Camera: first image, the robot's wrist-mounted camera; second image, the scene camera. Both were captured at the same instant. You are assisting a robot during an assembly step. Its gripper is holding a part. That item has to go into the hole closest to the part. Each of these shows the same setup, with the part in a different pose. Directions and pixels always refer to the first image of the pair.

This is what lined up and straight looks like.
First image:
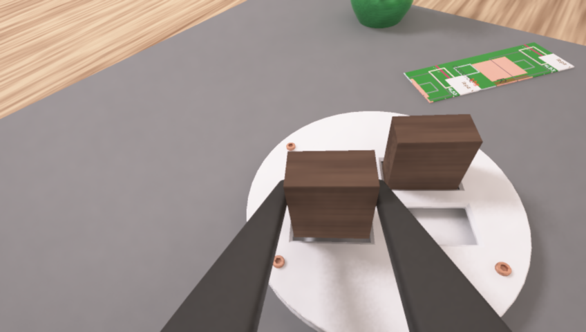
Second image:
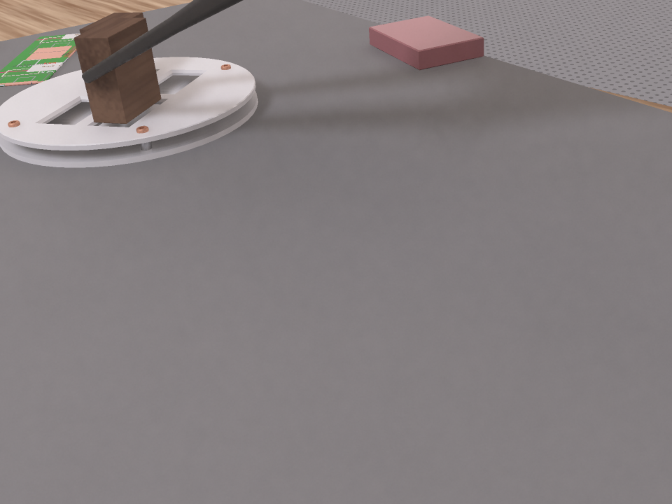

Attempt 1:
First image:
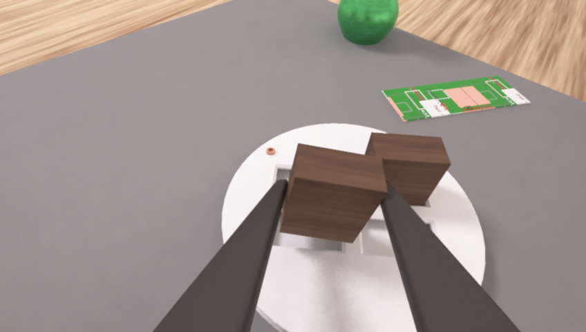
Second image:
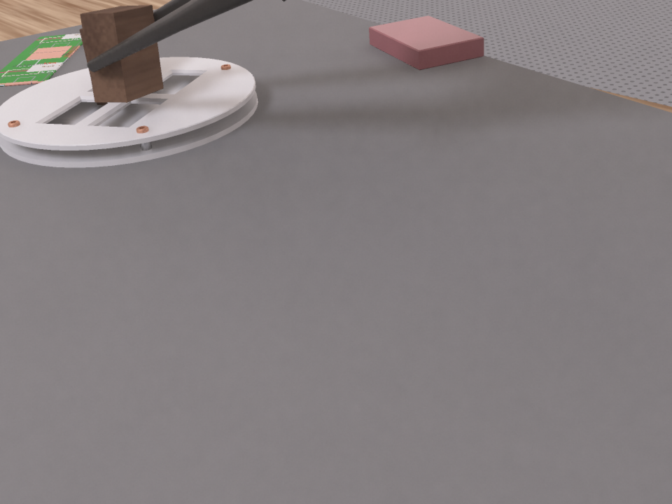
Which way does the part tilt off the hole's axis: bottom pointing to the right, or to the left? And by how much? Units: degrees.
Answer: left, 8°
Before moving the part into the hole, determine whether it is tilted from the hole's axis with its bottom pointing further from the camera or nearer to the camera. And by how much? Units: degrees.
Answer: nearer, 2°
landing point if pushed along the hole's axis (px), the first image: [315, 228]

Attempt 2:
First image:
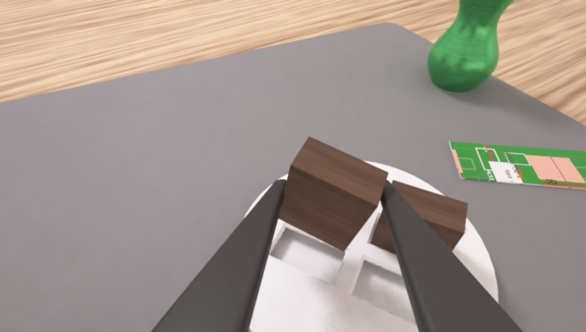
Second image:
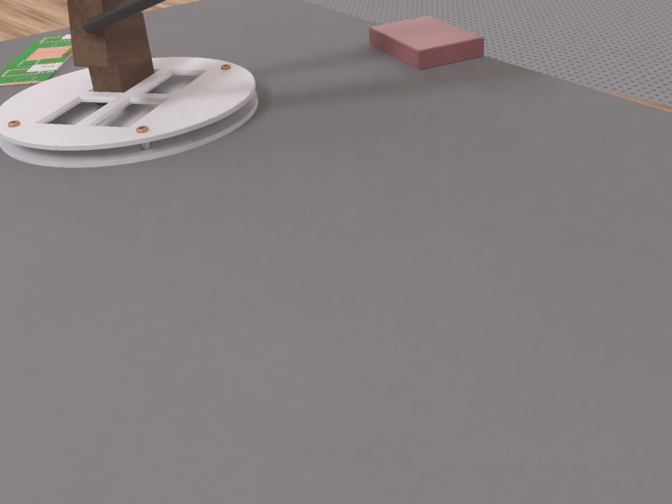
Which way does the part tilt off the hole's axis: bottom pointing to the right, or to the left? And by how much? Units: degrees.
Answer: left, 12°
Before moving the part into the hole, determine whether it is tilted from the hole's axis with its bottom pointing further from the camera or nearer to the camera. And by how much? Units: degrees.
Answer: further, 5°
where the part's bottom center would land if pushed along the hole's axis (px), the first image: [315, 244]

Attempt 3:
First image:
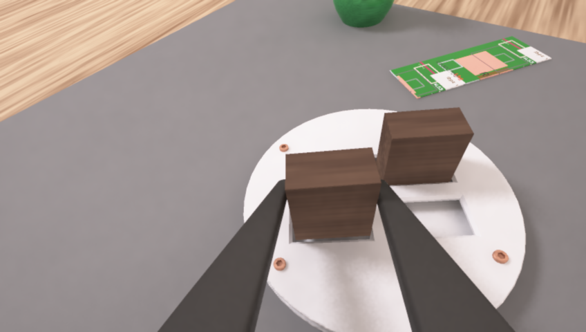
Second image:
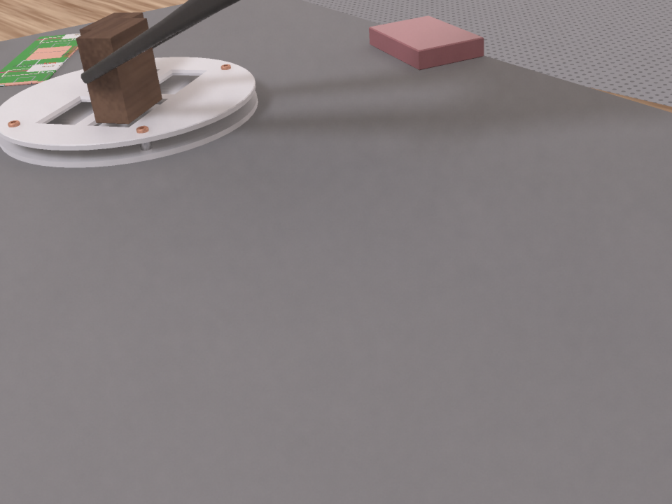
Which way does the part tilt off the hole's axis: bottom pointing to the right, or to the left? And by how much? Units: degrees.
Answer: 0°
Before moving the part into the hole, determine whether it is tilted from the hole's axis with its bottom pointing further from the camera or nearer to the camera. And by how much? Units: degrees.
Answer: 0°
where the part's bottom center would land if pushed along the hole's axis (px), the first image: [330, 221]

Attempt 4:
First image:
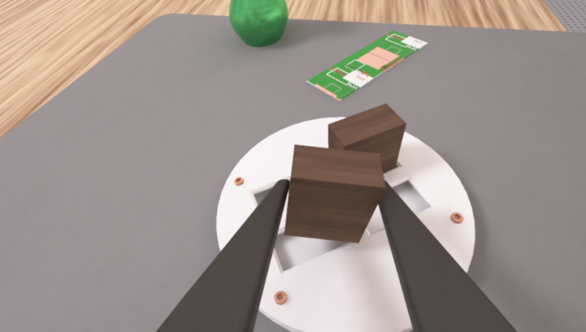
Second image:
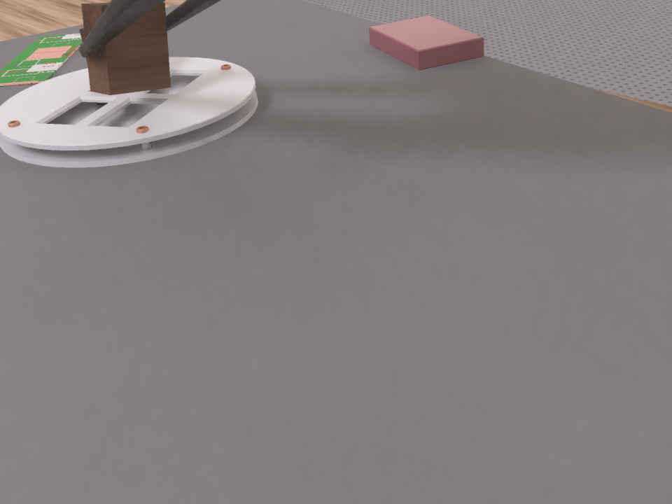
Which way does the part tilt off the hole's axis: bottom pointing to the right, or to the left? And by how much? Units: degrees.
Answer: left, 11°
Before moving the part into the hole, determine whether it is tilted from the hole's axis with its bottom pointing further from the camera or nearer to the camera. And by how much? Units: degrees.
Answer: nearer, 3°
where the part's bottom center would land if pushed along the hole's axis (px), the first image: [321, 231]

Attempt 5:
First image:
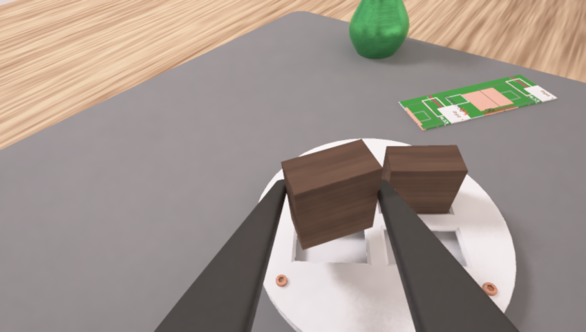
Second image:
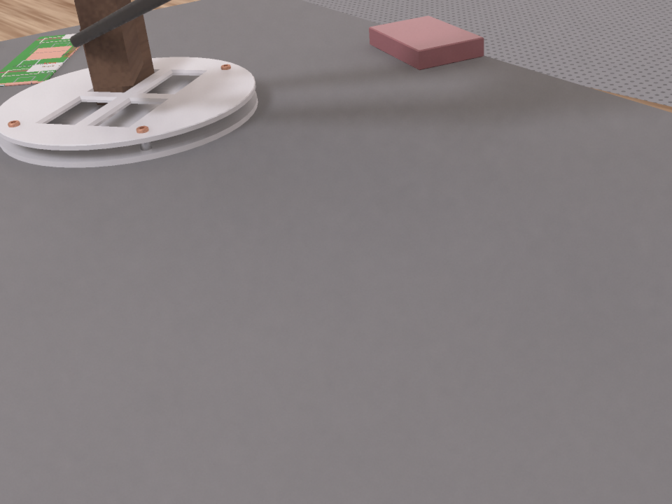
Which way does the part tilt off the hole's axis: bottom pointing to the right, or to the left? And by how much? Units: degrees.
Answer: 0°
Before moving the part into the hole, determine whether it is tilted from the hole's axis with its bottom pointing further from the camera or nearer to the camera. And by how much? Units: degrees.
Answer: 0°
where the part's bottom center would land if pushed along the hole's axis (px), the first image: [331, 241]
